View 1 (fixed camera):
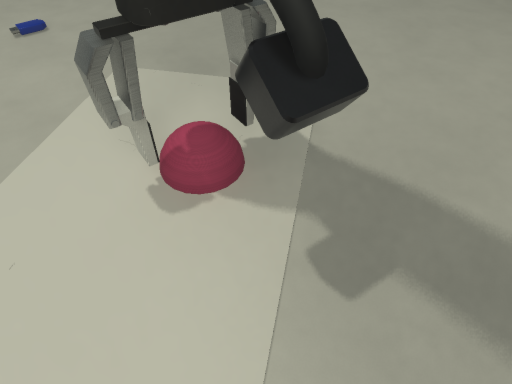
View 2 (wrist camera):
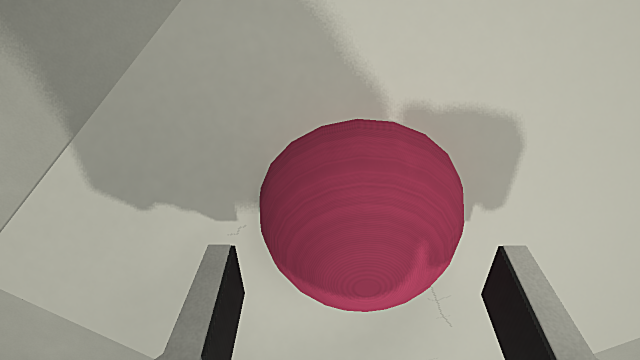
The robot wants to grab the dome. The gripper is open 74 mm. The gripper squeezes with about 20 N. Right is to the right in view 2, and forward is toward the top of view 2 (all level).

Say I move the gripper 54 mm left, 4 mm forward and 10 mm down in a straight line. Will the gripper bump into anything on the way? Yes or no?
Yes
